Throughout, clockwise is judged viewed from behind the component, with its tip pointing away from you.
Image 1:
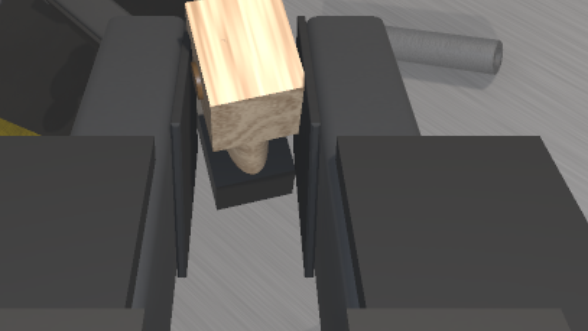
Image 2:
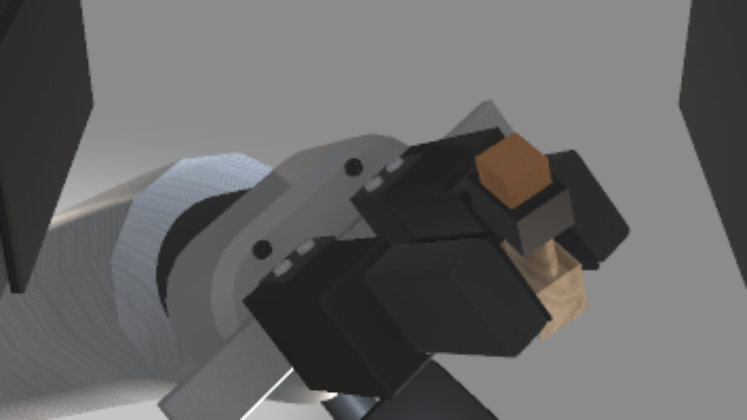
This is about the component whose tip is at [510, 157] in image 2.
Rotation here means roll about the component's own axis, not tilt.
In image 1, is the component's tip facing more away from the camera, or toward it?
away
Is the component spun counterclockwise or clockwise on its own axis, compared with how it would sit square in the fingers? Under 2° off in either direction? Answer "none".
counterclockwise
